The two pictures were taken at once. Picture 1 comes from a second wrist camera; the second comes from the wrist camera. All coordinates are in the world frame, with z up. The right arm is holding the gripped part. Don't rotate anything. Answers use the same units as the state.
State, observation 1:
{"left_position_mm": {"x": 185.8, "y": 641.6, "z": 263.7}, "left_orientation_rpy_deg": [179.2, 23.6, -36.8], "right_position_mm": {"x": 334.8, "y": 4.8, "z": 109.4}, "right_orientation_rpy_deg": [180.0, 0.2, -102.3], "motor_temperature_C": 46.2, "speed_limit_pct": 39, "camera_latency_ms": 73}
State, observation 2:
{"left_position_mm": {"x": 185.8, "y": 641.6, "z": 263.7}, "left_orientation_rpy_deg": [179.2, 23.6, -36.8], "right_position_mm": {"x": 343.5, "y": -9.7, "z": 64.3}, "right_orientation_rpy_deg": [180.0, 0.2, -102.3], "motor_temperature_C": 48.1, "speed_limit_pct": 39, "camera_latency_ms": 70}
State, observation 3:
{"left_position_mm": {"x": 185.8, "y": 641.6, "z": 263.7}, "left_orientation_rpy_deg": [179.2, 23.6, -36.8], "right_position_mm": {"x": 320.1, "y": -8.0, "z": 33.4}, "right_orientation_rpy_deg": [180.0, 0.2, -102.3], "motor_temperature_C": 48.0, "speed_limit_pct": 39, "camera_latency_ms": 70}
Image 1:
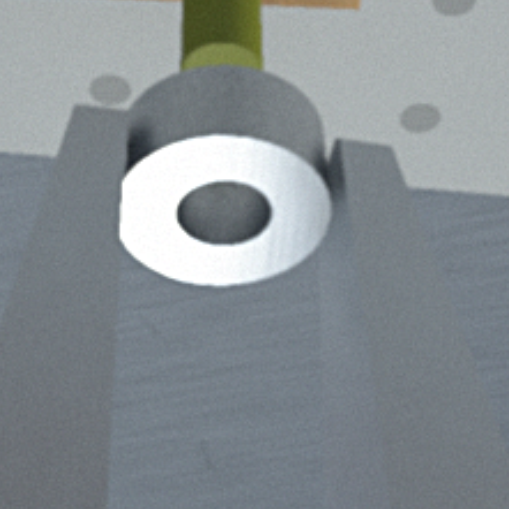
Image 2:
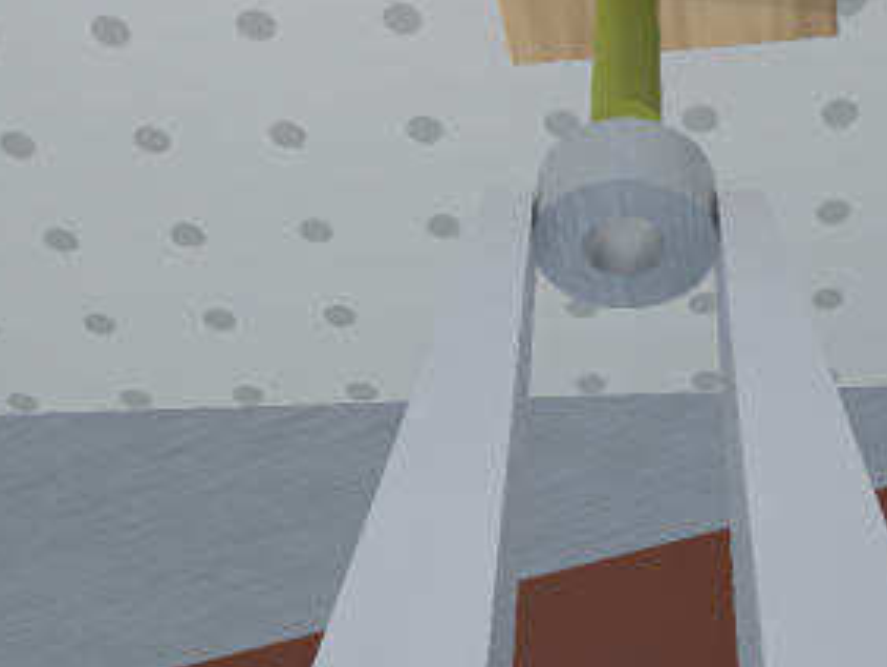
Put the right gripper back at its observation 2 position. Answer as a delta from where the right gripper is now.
{"x": 23.4, "y": -1.7, "z": 30.9}

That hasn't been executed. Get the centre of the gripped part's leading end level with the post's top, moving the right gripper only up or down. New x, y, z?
{"x": 320.1, "y": -8.0, "z": 23.2}

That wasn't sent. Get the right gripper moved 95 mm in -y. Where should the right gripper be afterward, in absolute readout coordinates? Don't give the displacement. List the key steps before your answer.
Now at {"x": 320.1, "y": -8.0, "z": 33.4}
Move by {"x": 0.0, "y": -95.0, "z": 0.0}
x: 320.1 + 0.0 = 320.1
y: -8.0 - 95.0 = -103.0
z: 33.4 + 0.0 = 33.4
Answer: {"x": 320.1, "y": -103.0, "z": 33.4}
